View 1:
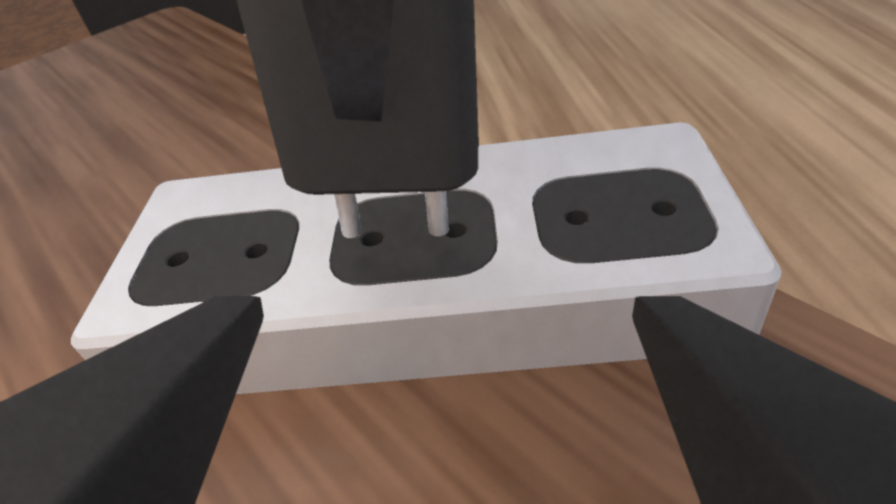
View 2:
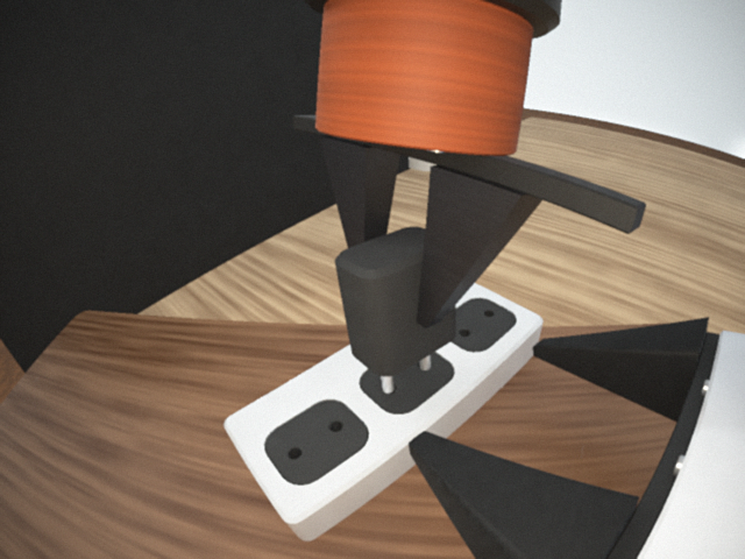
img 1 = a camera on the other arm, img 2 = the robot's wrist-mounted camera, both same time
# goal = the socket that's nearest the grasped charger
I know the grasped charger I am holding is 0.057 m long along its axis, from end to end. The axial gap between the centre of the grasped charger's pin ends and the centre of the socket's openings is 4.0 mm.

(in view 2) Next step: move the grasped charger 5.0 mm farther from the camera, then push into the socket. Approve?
Not yet. Tilt the grasped charger's rear end 7° closer to the camera, pivoting on its tip. Turn it 3° counterclockwise, as seen from its rear end. Then make that move, and guide it straight in.
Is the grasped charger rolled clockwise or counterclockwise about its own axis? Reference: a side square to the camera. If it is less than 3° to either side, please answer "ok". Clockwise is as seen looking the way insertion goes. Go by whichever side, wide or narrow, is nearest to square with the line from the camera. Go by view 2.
Counterclockwise
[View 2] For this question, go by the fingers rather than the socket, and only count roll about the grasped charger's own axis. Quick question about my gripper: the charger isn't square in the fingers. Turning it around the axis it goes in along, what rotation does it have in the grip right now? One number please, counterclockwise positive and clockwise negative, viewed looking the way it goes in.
-4°
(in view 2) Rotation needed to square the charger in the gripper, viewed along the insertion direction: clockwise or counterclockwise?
Counterclockwise
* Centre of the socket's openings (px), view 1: [413, 233]
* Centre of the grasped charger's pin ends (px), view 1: [395, 233]
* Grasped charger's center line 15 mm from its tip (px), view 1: [386, 172]
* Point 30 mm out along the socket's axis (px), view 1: [387, 117]
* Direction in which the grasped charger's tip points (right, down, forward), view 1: [0.06, 0.79, 0.61]
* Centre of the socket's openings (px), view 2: [407, 375]
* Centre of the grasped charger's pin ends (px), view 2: [407, 378]
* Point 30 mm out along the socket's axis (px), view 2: [403, 321]
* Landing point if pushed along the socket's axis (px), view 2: [407, 385]
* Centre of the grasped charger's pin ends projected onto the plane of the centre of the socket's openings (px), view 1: [398, 246]
